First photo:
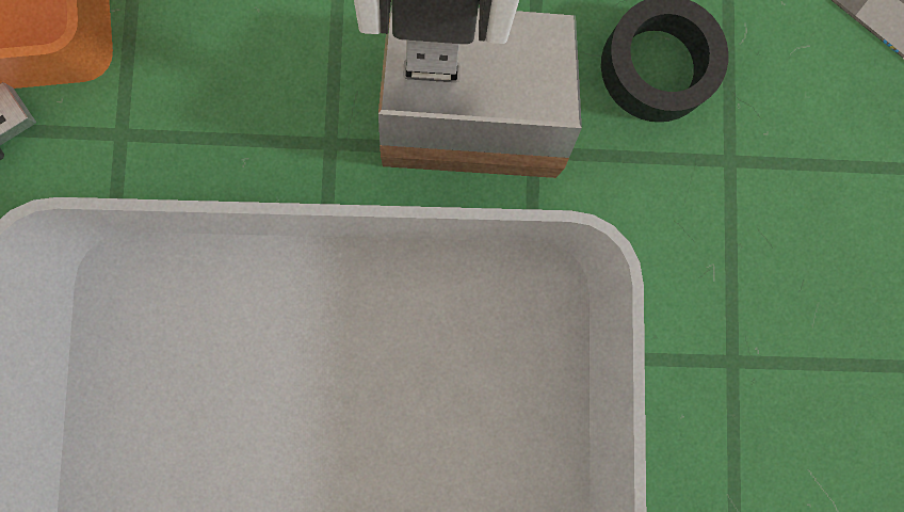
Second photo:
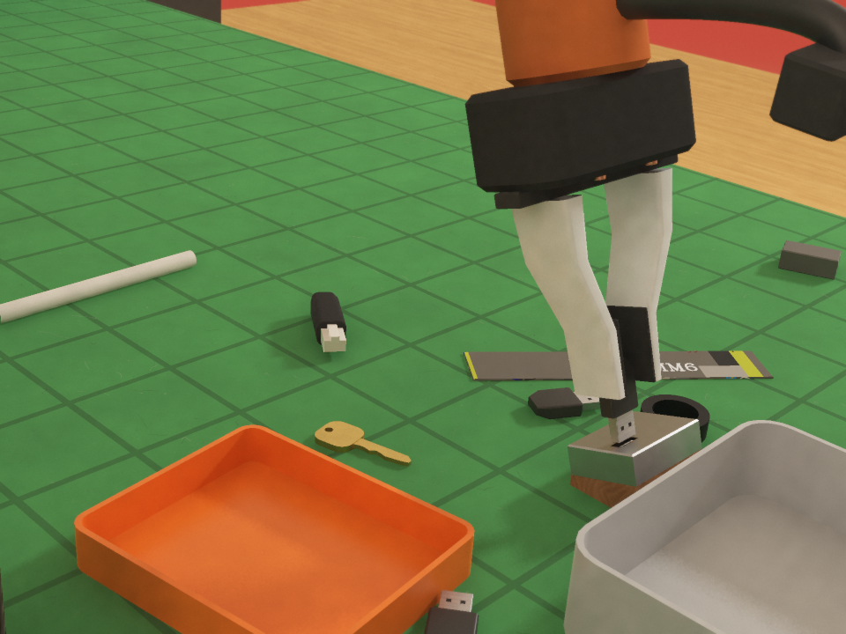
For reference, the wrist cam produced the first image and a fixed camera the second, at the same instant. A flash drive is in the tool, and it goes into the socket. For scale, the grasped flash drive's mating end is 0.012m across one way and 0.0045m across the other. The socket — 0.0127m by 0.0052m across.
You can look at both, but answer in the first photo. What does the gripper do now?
It's lined up and straight, so slide it straight in.
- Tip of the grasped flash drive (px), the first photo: [431, 65]
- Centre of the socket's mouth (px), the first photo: [431, 70]
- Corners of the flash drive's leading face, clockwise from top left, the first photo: [407, 56], [456, 60], [456, 75], [406, 71]
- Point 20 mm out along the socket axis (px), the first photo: [435, 9]
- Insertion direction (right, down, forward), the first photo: [-0.07, 0.40, 0.91]
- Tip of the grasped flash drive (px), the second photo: [623, 438]
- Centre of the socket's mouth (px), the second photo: [624, 442]
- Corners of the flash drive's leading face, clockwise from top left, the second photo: [610, 442], [627, 433], [636, 434], [619, 443]
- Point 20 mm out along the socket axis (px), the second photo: [618, 397]
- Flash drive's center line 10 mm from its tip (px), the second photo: [620, 416]
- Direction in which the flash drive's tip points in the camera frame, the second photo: [0.16, 0.96, 0.22]
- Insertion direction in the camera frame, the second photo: [0.16, 0.96, 0.21]
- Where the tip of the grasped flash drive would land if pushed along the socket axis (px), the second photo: [624, 442]
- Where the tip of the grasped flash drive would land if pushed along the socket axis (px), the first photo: [431, 70]

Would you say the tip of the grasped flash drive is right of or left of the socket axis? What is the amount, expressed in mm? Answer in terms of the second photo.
0.1 mm left
